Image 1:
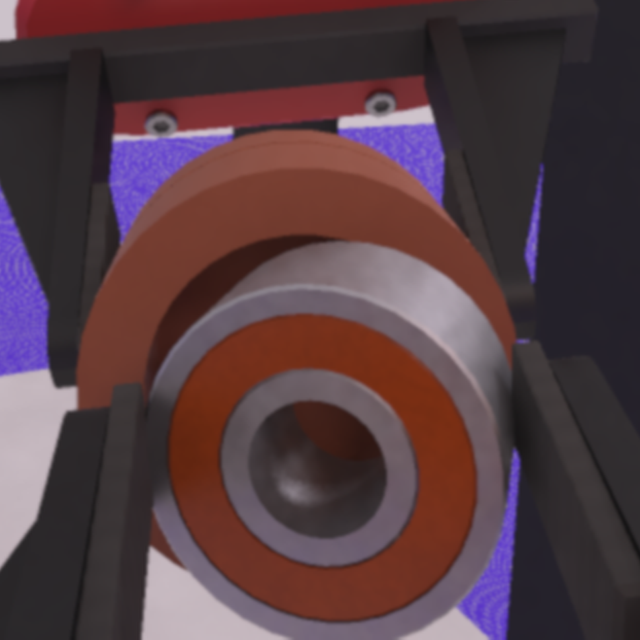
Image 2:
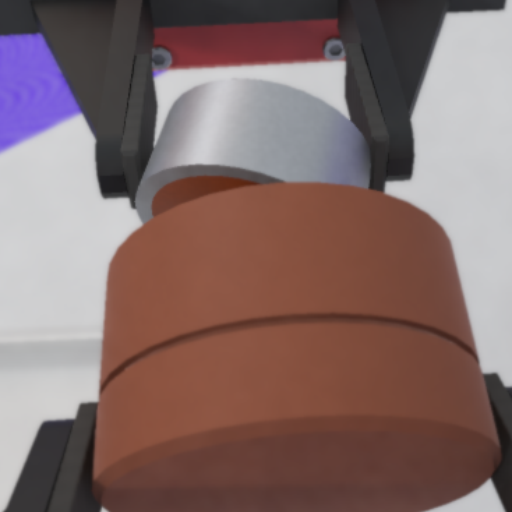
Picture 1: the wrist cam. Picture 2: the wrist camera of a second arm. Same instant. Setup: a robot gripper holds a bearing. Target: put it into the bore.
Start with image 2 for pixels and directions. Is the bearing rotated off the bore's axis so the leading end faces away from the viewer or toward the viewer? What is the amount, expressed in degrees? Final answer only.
away, 1 degree
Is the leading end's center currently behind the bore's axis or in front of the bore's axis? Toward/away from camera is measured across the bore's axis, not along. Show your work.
Image 2: leading end at [244, 232], bore at [281, 281]
Image 1: leading end at [352, 401], bore at [300, 387]
Let g be the gap along the axis, d the offset away from image 2's camera, and s the offset to the right in image 2
s ≈ -4.2 mm
In image 2 it looks 6.4 mm out along the axis: 0.88 g - 0.47 d - 0.01 s = 6.4
In image 1 it looks 1.7 mm out along the axis: 0.38 g + 0.93 d - 0.04 s = 1.7
Solving: g = 6.7 mm, d = -1.1 mm
Answer: in front
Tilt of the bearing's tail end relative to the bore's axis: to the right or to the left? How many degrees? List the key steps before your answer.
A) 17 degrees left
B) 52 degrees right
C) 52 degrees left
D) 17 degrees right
Leading end at [244, 232]
10 mm back along its center line: [262, 167]
If it were straight, that would be at [240, 167]
The difference has a component of 22.2 px to the right
At about 7.66 px/mm, that's 22.2 / 7.66 = 2.9 mm
Its tail end leans asin(2.9 / 10) = 17° that way, so its leading end points to the left
Answer: D
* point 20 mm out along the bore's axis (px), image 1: [313, 493]
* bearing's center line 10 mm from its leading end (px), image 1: [325, 451]
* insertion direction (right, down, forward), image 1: [-0.06, -0.09, 0.99]
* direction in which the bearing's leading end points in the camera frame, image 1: [0.23, -0.09, 0.97]
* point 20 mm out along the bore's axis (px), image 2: [271, 149]
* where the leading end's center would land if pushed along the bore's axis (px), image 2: [246, 280]
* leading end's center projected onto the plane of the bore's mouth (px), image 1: [345, 372]
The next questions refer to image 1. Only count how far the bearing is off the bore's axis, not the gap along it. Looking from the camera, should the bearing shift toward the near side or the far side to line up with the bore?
Far side
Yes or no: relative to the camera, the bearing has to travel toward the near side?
No
